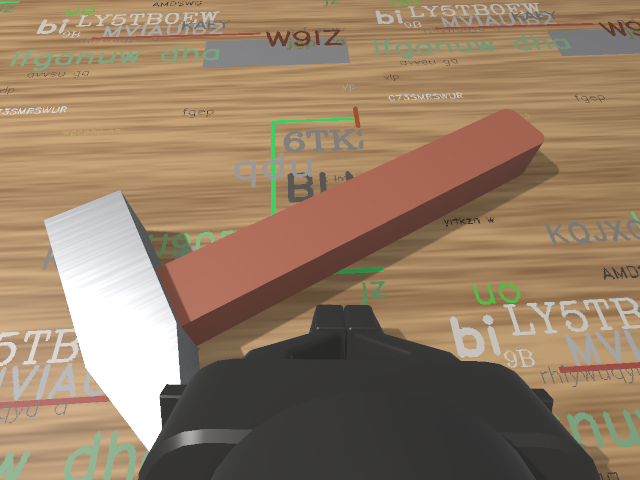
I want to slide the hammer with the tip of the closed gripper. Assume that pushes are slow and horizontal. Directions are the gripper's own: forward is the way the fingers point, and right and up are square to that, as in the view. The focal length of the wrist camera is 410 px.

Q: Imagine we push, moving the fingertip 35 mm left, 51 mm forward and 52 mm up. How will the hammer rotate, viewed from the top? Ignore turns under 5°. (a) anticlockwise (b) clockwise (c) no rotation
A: a
